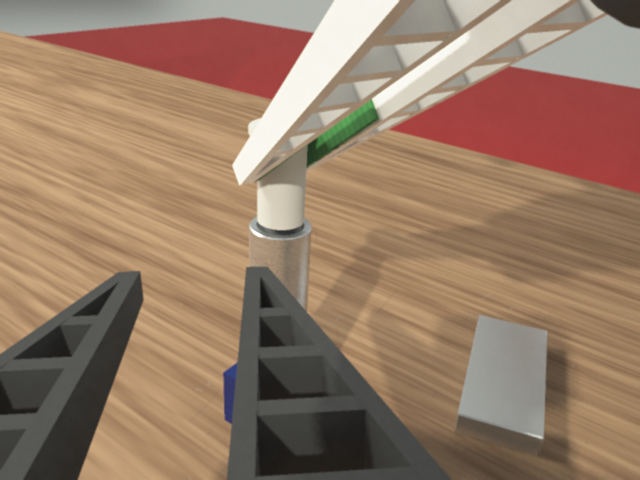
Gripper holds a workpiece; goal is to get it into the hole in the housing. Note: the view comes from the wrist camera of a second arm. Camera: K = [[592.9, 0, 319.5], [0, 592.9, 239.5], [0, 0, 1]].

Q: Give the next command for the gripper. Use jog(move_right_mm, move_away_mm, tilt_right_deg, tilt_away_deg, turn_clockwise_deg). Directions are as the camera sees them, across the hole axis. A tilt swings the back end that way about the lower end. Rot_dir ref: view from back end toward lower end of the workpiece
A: jog(0.0, 0.1, 0, 0, 0)
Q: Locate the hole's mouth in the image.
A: [280, 224]
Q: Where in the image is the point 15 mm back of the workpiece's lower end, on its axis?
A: [281, 176]
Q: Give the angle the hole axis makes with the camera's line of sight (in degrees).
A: 64°
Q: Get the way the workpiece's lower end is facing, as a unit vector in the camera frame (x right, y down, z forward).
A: [-0.05, 0.88, 0.46]
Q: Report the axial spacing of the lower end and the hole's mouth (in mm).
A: 2.0 mm
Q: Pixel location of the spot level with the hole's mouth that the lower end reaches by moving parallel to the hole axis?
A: [280, 224]
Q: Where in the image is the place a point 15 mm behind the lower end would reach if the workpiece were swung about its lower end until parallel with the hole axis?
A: [282, 176]
